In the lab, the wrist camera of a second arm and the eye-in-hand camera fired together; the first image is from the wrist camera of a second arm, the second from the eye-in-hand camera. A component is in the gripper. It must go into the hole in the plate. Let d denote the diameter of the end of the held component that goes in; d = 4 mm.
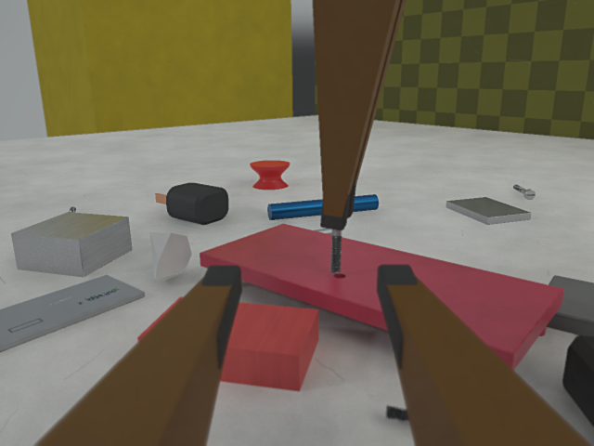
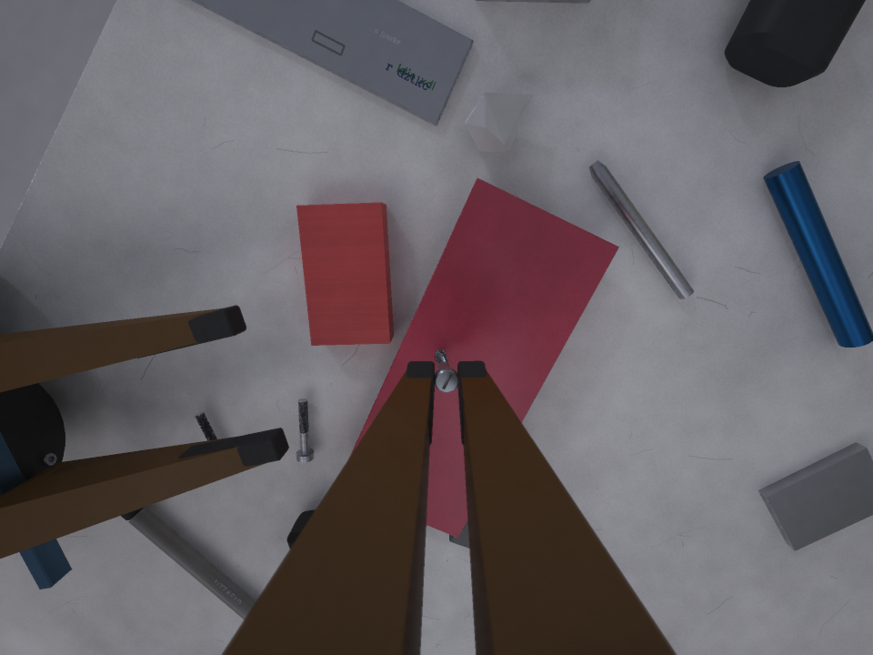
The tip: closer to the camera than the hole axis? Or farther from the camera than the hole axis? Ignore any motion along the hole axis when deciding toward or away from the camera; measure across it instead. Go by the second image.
closer
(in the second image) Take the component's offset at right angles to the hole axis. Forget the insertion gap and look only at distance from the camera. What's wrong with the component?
Too close to the camera.
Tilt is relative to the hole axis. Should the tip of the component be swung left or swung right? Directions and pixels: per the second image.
It should be swung right.
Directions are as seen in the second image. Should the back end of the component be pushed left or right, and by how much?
Left, 5°
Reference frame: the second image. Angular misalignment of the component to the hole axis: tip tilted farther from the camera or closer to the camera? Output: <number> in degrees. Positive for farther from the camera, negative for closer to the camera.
-1
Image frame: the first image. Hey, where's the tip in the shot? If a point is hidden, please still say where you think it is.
[335, 272]
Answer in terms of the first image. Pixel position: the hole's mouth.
[339, 275]
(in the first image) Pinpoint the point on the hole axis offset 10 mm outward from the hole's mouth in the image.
[340, 251]
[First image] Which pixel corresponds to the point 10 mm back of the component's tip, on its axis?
[336, 246]
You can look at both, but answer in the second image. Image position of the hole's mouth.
[440, 357]
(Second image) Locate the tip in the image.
[440, 354]
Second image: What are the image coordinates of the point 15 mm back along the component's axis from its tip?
[443, 367]
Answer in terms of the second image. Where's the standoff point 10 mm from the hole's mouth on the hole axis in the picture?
[440, 365]
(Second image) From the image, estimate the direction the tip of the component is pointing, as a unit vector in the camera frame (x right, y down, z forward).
[-0.06, -0.24, 0.97]
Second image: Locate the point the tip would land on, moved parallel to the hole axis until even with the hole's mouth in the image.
[440, 352]
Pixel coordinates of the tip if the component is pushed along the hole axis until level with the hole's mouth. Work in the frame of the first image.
[335, 275]
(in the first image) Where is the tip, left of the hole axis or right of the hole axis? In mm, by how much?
1.7 mm left
